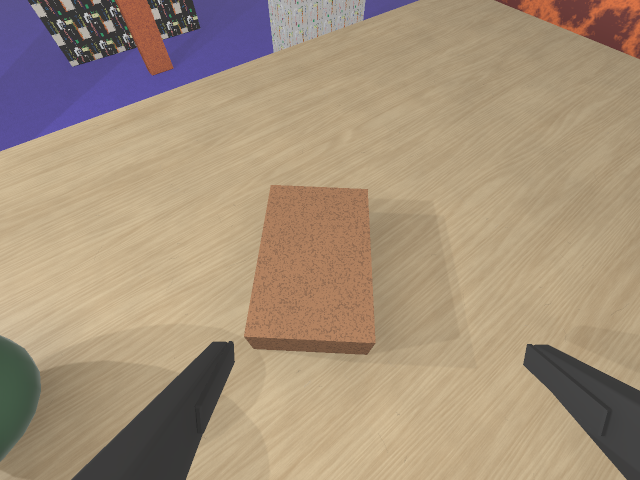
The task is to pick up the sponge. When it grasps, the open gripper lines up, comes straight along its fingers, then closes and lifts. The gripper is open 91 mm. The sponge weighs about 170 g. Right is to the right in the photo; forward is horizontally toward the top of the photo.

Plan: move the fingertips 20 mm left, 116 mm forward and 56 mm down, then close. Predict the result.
The fingers miss it, and close on air.

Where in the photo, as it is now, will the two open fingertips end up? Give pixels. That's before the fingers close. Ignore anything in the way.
(249, 189) and (383, 190)

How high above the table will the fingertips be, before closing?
36 mm

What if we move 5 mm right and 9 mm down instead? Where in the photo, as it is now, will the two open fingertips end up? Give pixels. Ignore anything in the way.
(255, 357) and (523, 359)

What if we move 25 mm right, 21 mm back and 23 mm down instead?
(313, 430) and (578, 431)

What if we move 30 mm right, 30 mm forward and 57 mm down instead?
(324, 315) and (495, 317)

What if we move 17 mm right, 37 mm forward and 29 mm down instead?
(297, 281) and (493, 283)

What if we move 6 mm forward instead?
(237, 333) and (517, 335)

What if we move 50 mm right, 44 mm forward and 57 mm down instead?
(360, 290) and (523, 292)
